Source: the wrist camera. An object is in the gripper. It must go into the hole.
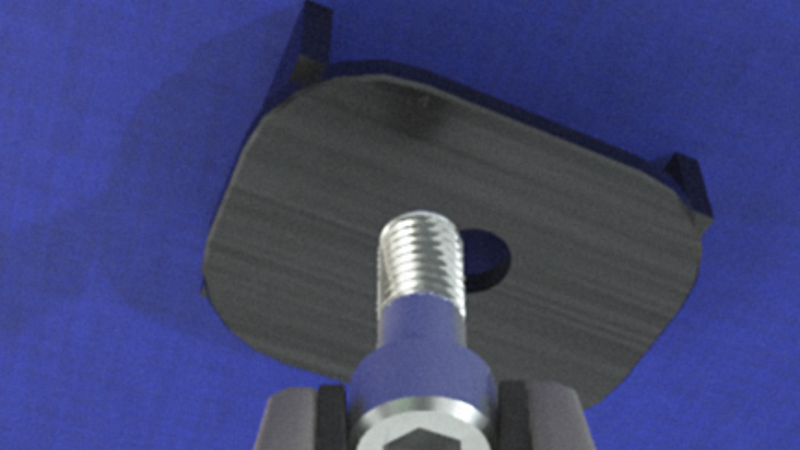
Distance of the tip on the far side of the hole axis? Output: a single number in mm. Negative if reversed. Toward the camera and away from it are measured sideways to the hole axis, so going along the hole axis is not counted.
-11.4

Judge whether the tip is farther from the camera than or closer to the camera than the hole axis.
Closer

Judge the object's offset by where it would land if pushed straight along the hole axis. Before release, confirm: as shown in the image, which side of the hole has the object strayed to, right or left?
Left

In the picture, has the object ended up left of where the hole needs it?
Yes

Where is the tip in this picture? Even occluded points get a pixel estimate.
(420, 242)

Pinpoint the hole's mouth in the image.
(471, 261)

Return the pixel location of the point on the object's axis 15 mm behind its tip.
(421, 349)

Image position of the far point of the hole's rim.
(471, 293)

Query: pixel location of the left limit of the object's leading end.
(380, 244)

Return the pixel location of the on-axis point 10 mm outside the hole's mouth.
(474, 323)

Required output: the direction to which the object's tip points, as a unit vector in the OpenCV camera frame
[0.00, -0.74, 0.67]

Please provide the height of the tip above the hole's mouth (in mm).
11.0

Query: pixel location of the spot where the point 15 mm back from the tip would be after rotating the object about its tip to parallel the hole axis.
(422, 349)

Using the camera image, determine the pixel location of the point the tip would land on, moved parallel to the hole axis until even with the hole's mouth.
(418, 174)
